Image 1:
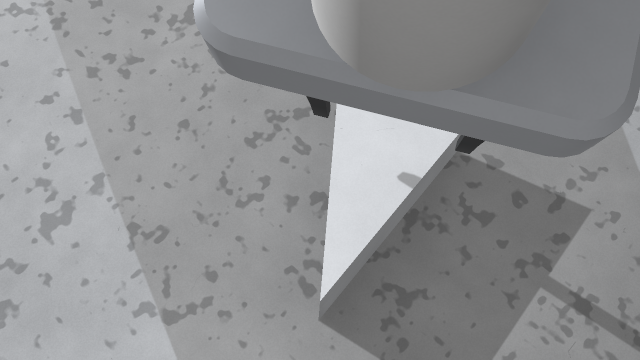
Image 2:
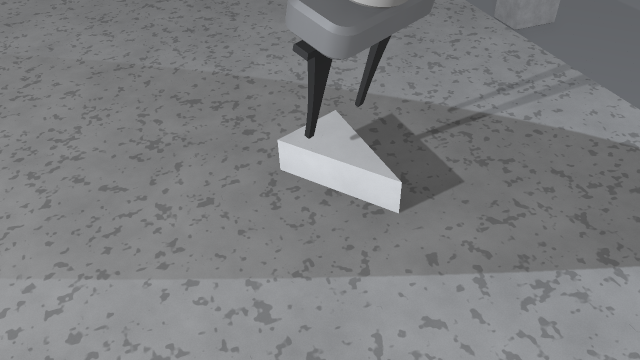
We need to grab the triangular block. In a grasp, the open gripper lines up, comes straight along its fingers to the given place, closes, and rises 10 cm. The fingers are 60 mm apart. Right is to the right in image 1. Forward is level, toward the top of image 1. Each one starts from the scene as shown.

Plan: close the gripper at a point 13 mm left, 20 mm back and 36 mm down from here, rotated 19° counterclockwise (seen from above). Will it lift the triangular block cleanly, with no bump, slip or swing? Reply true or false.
true

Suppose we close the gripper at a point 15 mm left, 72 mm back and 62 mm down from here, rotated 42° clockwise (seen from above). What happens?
A finger hits the table on the way in.

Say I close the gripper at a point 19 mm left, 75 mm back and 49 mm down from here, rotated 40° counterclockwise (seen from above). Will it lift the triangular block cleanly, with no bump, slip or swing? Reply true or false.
false

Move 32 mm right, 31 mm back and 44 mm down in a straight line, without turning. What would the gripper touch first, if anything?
The triangular block

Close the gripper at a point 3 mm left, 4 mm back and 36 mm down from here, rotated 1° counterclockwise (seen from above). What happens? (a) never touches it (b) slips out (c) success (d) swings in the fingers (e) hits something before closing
c

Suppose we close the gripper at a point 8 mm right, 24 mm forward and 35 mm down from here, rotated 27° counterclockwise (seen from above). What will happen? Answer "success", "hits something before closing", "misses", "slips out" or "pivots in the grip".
hits something before closing
